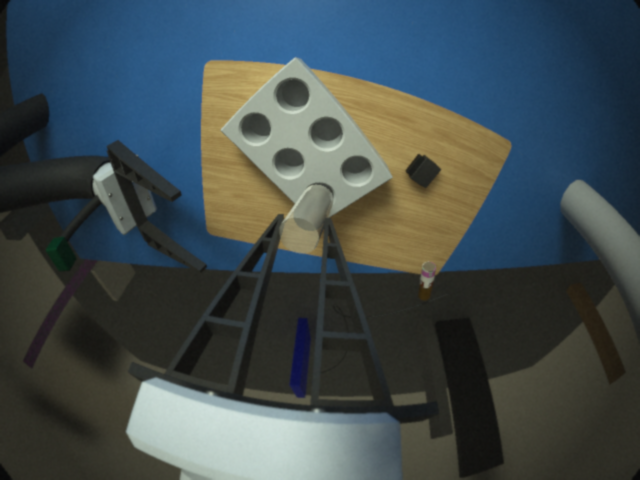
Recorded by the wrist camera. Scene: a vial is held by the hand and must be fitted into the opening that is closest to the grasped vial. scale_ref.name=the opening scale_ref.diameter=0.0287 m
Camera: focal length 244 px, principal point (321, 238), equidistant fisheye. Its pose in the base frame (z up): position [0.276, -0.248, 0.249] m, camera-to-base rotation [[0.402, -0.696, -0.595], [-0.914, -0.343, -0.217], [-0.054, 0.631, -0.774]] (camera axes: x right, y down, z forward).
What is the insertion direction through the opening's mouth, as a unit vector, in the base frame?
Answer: [0.00, 0.00, -1.00]
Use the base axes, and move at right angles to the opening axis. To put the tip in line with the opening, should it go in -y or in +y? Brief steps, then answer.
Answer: Move right ≈ 1.3 mm, along [0.29, -0.96, 0.00]
Move away from the camera ≈ 13.9 mm, along [-0.96, -0.29, 0.00]
y: 1.3 × -0.96 + 13.9 × -0.29 = -5.3 mm
Final answer: -y
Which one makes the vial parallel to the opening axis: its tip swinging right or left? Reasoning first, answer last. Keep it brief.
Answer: Tip at (318, 199)
50 mm back along its center line: (303, 227)
If it were straight, that would be at (313, 234)
The difference has a component of 11.1 px left
At about 1.43 px/mm, that's 11.1 / 1.43 = 7.8 mm
Its tail end leans asin(7.8 / 50) = 9° that way, so its tip points right
Final answer: left
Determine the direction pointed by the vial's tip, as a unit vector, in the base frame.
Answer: [-0.04, -0.18, -0.98]
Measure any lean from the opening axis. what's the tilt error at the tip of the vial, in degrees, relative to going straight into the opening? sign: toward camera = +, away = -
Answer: -5°
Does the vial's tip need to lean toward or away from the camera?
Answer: It needs to lean toward the camera.
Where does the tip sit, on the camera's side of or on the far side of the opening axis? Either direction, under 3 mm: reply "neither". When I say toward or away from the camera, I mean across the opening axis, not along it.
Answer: camera's side
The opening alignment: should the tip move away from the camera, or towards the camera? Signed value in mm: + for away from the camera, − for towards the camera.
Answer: 13.9
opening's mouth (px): (319, 196)
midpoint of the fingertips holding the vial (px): (304, 221)
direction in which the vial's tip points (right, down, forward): [0.20, -0.53, 0.82]
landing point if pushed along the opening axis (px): (320, 184)
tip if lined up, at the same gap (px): (317, 212)
